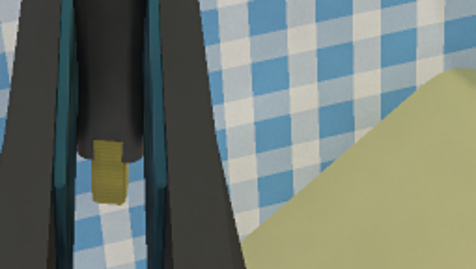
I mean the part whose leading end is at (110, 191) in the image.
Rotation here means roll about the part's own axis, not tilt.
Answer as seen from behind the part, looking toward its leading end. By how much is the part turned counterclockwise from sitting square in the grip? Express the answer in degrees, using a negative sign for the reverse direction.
-7
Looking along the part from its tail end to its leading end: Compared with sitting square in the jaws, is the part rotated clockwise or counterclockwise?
clockwise
